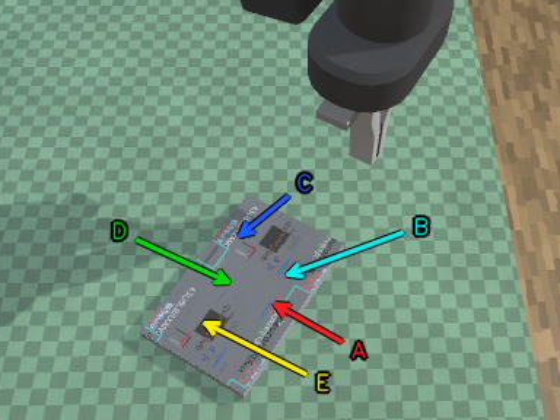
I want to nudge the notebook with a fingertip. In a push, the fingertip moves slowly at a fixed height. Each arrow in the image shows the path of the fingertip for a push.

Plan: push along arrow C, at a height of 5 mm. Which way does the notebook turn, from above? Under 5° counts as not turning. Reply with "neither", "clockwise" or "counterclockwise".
counterclockwise

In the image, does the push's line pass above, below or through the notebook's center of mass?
Above it

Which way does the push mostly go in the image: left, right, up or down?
left
